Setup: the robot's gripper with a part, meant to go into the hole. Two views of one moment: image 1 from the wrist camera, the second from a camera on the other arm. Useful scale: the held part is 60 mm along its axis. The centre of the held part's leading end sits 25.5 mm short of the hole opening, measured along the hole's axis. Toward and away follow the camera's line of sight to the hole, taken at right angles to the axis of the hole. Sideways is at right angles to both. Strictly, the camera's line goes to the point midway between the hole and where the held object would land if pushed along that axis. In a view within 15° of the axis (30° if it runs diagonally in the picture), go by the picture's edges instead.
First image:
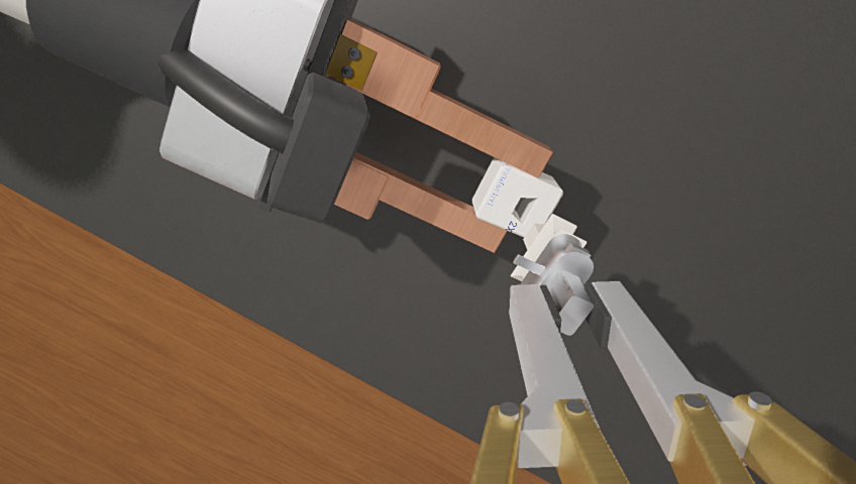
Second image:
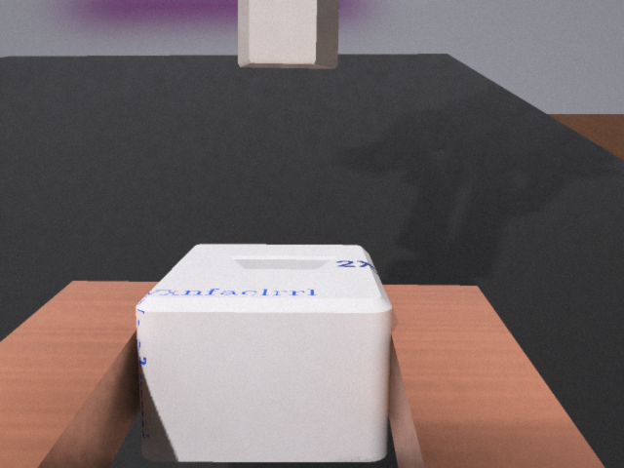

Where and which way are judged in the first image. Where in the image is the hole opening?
(523, 209)
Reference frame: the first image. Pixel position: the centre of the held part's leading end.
(535, 234)
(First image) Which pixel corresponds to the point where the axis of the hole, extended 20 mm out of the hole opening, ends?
(532, 227)
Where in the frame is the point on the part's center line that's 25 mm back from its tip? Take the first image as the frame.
(548, 263)
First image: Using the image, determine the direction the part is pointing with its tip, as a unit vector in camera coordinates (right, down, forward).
[-0.02, -0.44, 0.90]
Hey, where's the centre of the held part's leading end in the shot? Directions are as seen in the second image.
(285, 65)
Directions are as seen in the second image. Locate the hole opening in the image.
(282, 262)
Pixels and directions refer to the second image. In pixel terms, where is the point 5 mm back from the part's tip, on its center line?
(285, 24)
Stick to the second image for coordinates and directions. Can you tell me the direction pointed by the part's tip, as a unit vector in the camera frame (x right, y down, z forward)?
[-0.02, 0.98, 0.17]
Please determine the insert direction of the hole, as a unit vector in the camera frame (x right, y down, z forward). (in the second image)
[-0.01, 0.99, 0.17]
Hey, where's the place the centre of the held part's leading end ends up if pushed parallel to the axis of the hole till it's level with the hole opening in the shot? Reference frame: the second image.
(285, 261)
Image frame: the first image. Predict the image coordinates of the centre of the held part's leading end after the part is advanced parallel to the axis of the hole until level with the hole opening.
(523, 210)
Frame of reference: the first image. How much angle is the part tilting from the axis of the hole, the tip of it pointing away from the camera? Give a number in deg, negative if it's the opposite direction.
0
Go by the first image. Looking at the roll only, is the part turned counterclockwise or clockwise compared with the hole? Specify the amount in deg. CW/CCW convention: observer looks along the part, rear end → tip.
3 degrees clockwise
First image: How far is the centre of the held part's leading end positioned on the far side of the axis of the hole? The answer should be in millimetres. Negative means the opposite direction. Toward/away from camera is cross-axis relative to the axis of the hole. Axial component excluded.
1
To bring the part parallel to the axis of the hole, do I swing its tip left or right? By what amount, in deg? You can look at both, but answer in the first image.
1 degree left
